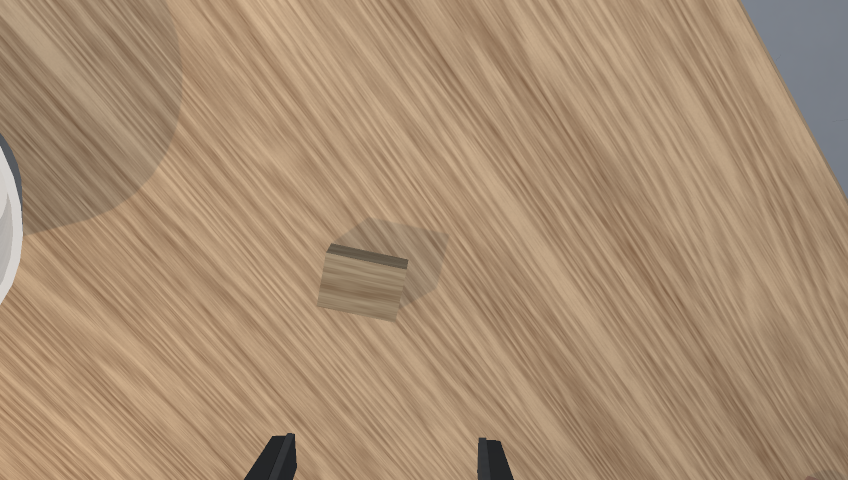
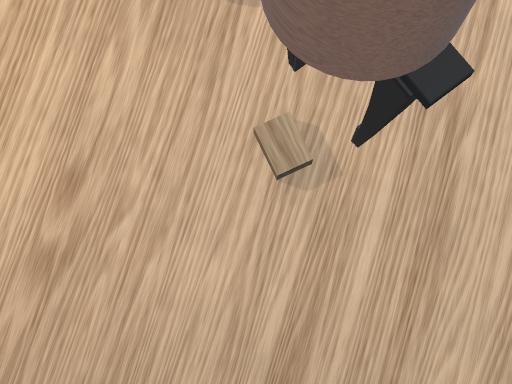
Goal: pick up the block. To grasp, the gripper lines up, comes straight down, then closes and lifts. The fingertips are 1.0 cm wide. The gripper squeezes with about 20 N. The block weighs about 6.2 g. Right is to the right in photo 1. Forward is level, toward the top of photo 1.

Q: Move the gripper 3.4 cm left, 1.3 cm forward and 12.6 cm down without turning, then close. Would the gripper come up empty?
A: Yes.

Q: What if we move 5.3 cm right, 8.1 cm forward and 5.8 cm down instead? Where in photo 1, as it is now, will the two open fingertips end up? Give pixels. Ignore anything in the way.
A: (515, 78) and (666, 79)
